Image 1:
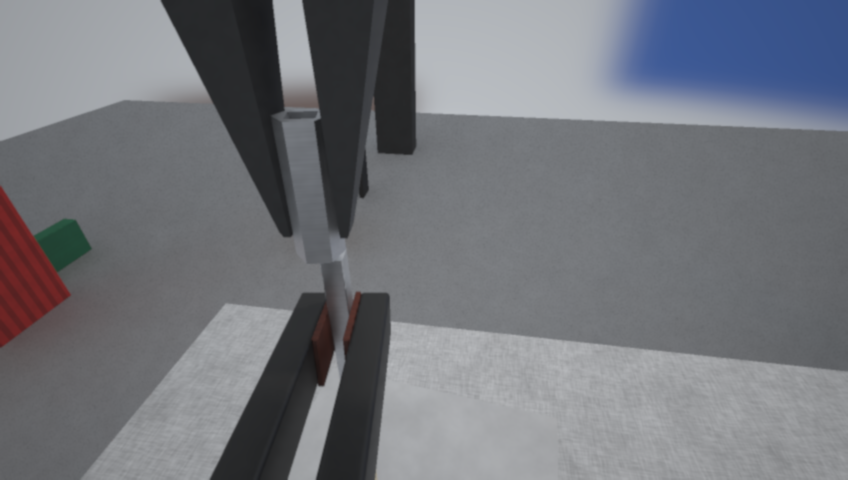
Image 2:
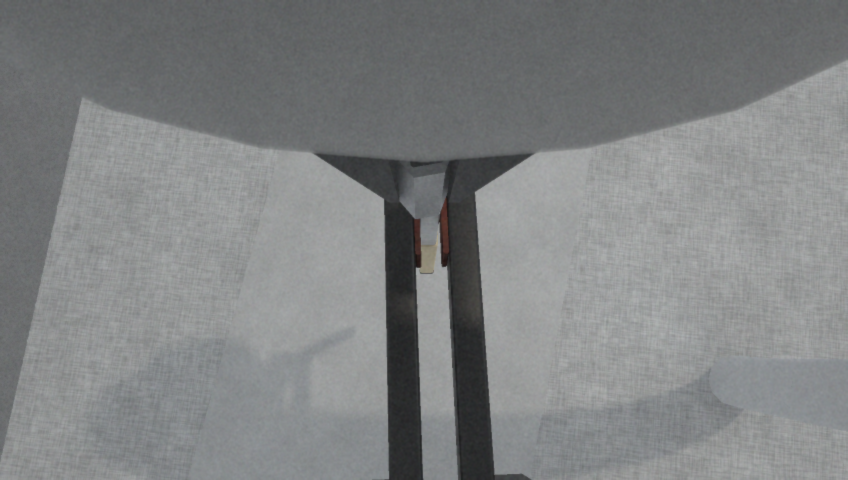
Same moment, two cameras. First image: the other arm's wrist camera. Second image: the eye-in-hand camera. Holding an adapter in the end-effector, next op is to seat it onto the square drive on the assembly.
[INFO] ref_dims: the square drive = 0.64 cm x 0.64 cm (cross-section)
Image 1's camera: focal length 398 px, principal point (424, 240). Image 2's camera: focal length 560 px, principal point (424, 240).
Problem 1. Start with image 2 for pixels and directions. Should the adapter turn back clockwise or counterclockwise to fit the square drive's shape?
clockwise
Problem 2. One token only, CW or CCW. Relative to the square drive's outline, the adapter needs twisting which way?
CW
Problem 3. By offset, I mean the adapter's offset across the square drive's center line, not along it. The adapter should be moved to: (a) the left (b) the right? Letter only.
b
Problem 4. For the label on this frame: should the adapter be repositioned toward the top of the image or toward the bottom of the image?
Top
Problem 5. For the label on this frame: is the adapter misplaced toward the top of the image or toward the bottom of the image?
Bottom
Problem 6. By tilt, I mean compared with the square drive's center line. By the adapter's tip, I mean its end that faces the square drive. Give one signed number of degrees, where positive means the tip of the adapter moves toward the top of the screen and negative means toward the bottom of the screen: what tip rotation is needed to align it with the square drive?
2
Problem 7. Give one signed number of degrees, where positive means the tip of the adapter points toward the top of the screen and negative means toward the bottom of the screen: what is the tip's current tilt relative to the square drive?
-2
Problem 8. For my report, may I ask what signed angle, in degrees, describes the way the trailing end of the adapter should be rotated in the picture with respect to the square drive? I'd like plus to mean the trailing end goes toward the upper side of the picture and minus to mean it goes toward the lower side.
-2°
